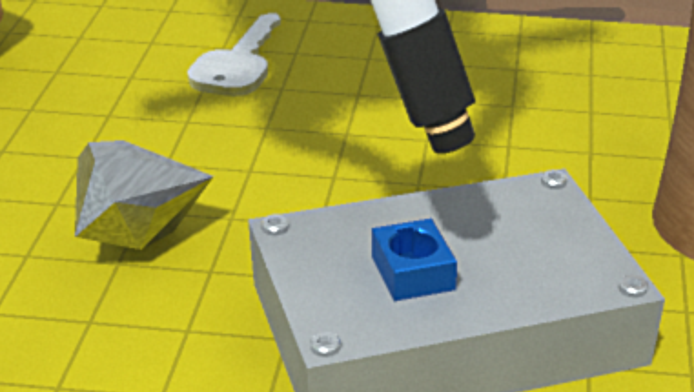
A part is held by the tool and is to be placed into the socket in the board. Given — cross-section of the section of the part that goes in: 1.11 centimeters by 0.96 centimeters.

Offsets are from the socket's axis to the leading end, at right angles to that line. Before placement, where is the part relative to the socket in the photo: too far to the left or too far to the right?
It's too far to the right.
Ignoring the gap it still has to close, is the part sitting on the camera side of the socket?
Yes
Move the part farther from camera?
Yes
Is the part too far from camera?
No
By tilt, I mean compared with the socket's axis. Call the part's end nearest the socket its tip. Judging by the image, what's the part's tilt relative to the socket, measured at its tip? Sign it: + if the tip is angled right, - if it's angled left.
22°
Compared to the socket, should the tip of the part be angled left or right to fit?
Left.
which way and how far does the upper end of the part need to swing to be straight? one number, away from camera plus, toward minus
-10°
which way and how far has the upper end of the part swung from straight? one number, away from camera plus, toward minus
+10°
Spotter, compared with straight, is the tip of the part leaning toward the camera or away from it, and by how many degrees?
Toward the camera, 10°
